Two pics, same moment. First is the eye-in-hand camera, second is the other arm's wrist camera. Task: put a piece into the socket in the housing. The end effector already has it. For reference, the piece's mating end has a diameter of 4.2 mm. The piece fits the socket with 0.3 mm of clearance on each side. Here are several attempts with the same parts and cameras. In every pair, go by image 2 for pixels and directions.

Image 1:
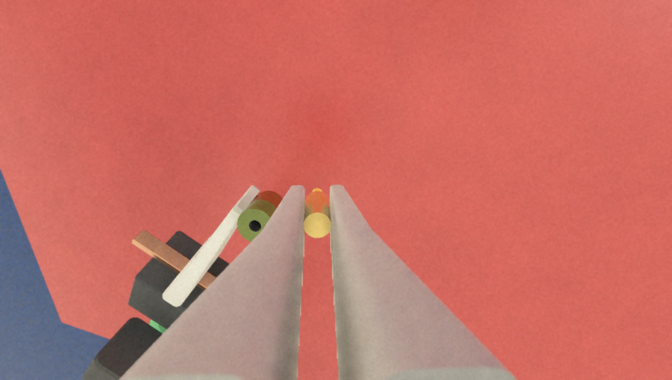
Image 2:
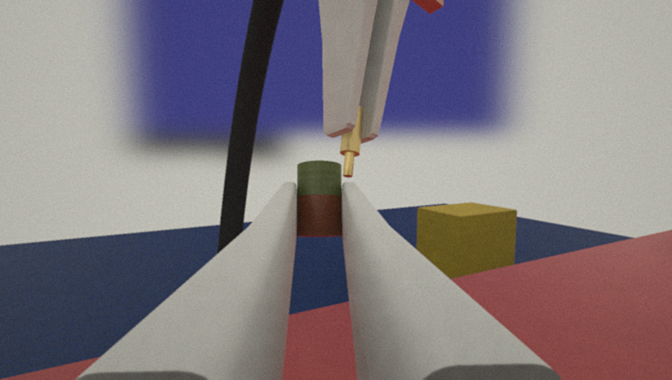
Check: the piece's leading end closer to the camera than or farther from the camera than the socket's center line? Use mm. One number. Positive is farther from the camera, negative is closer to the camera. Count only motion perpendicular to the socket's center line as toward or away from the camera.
29
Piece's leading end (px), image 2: (347, 176)

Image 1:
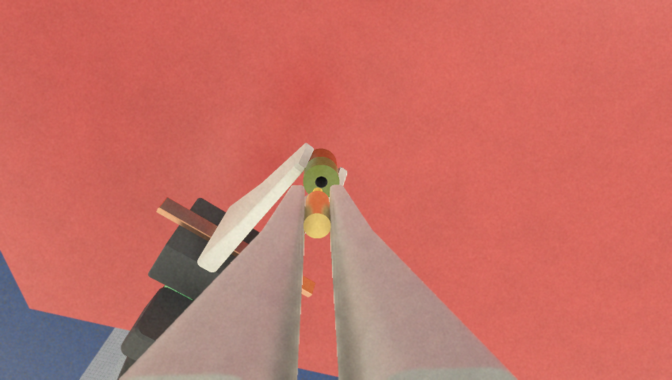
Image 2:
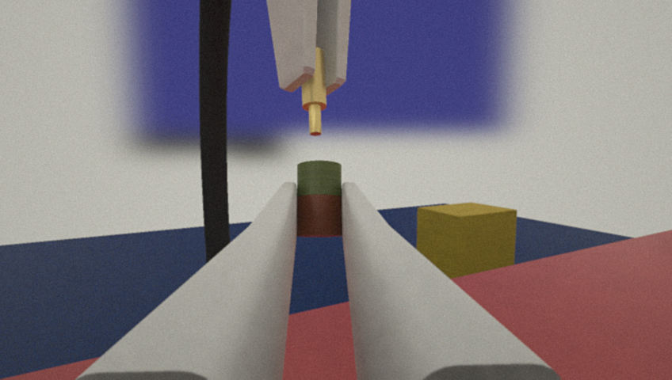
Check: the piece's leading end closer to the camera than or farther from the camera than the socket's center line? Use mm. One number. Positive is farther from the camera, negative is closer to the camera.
-1
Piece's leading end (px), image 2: (315, 134)

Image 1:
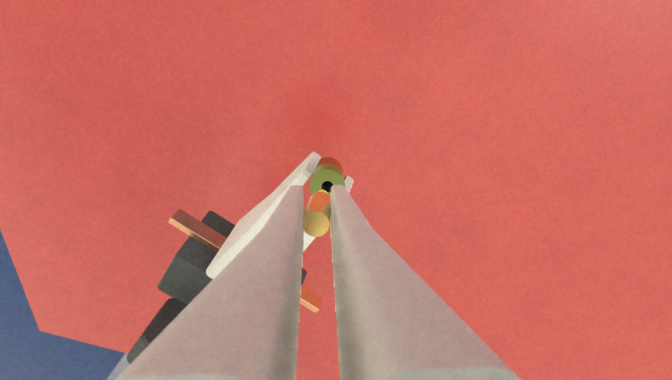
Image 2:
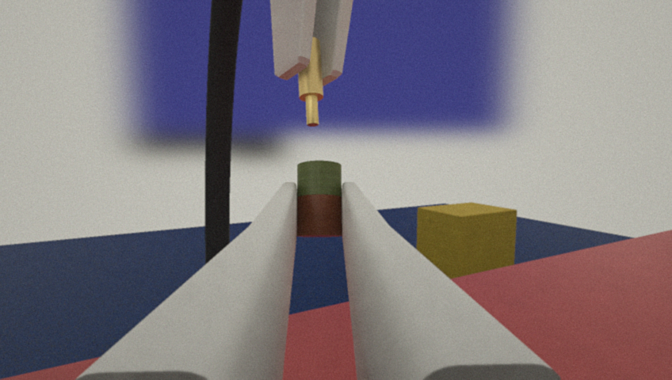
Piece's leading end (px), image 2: (312, 124)
